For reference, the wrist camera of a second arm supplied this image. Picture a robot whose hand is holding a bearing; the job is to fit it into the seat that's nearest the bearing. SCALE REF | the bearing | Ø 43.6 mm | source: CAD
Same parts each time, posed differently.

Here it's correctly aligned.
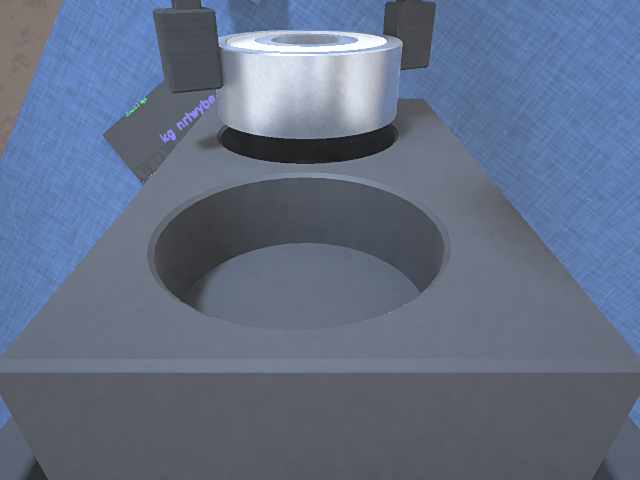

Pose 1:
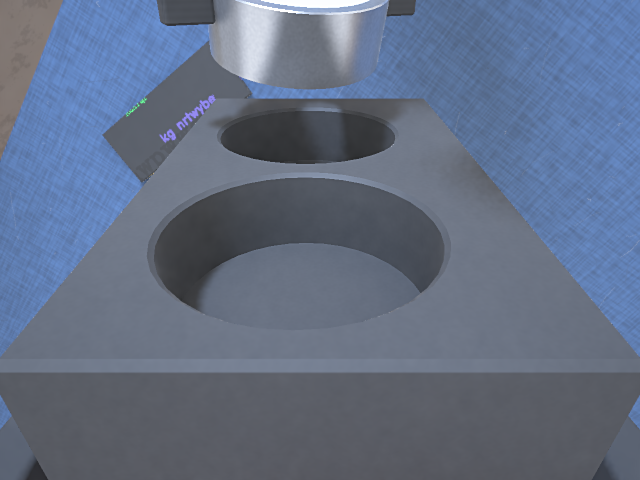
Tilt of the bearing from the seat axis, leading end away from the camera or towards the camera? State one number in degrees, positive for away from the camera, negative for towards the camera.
+13
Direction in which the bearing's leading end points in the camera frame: [-0.10, 0.71, 0.70]
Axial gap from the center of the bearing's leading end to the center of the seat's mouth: 17.0 mm

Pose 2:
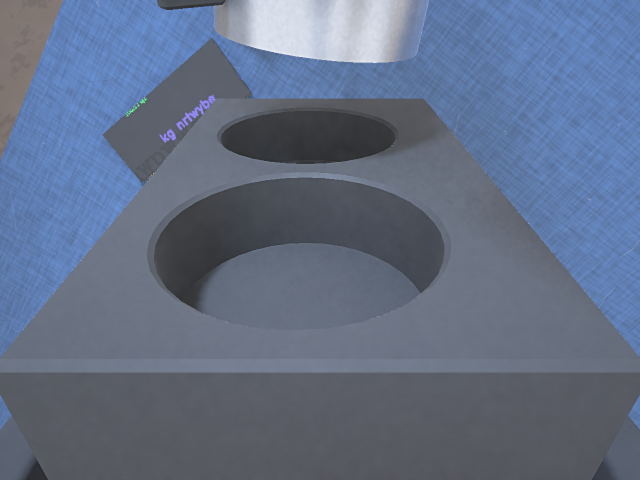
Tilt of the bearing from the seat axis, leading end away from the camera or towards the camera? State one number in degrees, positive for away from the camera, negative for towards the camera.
+3
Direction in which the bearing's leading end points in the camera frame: [-0.11, 0.82, 0.56]
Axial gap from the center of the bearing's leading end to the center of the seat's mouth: 22.6 mm

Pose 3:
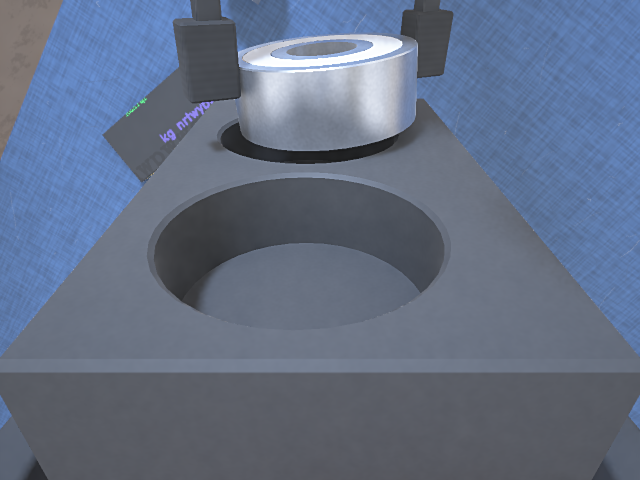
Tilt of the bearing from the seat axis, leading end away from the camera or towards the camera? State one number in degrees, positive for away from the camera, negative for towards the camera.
+2
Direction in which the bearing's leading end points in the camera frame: [0.09, 0.84, 0.54]
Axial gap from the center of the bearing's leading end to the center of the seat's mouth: 3.3 mm

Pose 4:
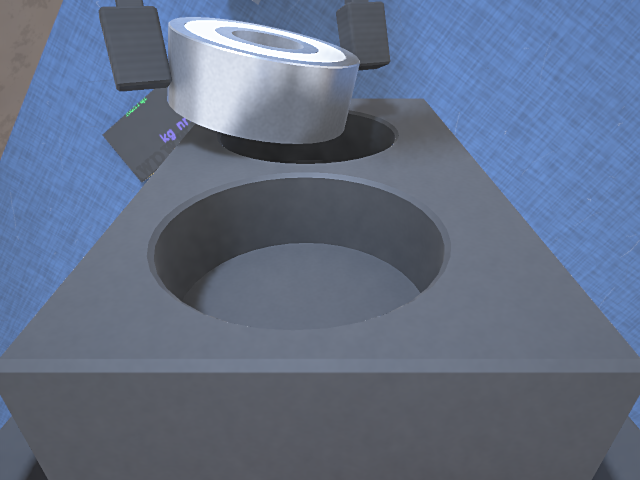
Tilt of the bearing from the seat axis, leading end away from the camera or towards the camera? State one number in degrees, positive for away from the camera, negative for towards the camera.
+2
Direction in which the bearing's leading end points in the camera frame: [-0.20, 0.83, 0.52]
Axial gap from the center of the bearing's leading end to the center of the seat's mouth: 5.4 mm

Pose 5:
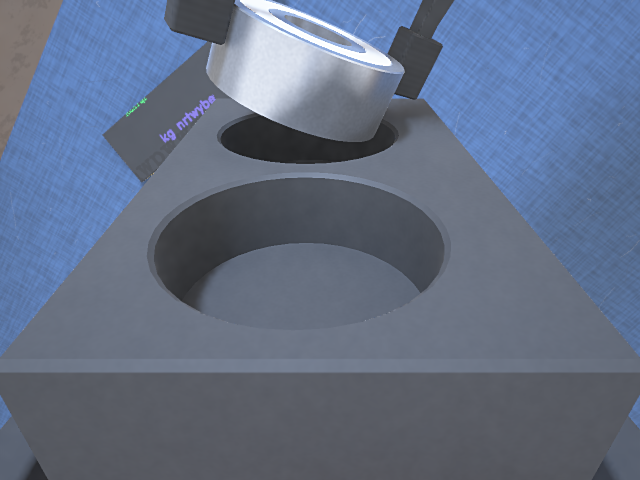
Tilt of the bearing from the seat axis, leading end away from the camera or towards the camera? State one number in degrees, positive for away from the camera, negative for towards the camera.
+3
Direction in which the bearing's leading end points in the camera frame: [-0.36, 0.78, 0.51]
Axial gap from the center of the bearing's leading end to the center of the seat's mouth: 8.1 mm

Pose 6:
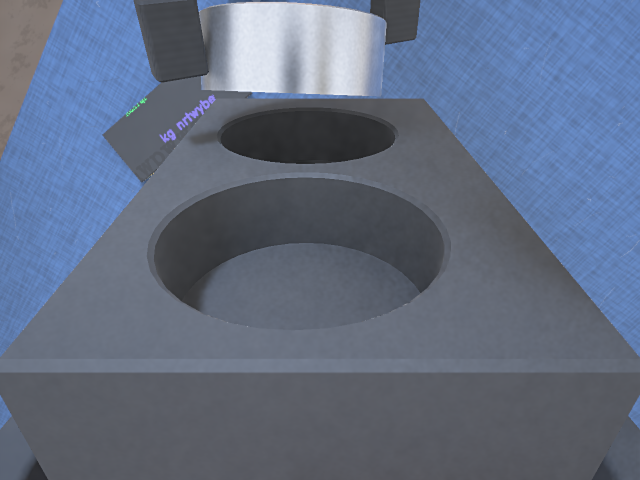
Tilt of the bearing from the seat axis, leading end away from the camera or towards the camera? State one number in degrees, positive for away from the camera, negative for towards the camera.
-13
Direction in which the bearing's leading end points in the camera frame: [-0.03, 0.95, 0.32]
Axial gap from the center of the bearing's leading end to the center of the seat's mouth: 9.0 mm

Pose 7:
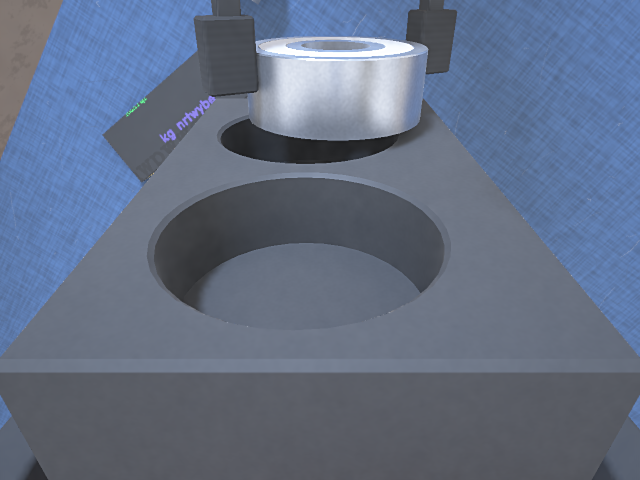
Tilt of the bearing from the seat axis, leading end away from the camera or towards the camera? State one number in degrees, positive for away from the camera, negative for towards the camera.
-1
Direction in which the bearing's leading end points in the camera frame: [0.00, 0.86, 0.51]
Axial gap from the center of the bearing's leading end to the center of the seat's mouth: 3.3 mm
